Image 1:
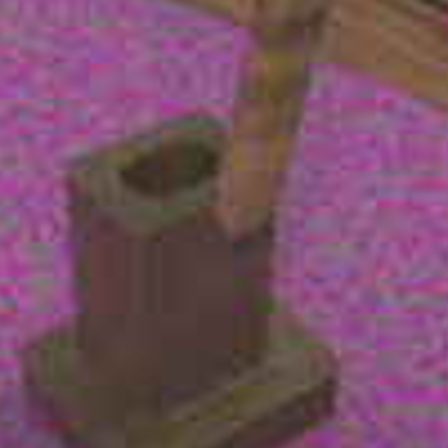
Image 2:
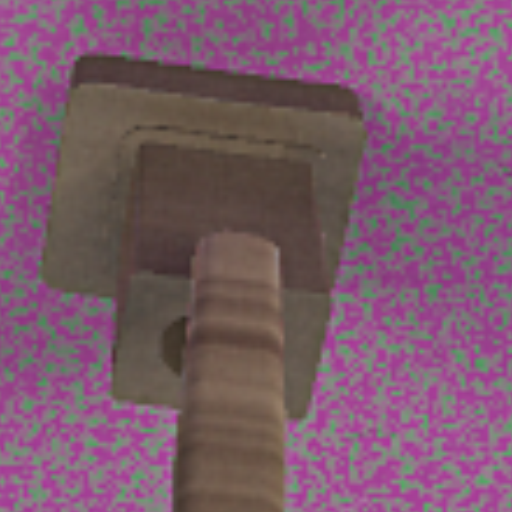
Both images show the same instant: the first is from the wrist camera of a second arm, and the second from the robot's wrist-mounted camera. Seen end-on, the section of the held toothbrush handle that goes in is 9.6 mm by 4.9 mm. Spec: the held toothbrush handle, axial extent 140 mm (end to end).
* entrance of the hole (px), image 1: (171, 168)
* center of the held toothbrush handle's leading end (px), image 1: (242, 223)
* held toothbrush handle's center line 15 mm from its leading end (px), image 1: (263, 133)
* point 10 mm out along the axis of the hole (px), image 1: (172, 107)
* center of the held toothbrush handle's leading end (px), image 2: (238, 244)
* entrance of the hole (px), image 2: (220, 349)
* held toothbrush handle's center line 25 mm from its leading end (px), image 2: (235, 332)
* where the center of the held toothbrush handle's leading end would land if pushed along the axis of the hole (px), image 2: (238, 241)
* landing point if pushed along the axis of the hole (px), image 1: (242, 227)
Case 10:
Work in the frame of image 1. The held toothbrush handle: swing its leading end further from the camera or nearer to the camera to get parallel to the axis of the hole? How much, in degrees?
3 degrees nearer
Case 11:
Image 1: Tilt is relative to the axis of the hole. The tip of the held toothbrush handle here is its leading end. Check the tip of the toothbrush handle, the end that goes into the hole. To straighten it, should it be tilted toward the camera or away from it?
Toward the camera
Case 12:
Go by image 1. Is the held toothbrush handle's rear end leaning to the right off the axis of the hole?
yes
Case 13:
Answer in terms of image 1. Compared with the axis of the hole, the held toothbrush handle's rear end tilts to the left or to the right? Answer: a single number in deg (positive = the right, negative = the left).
7
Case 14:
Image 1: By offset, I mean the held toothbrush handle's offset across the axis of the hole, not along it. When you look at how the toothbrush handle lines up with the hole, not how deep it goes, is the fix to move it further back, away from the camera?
Yes
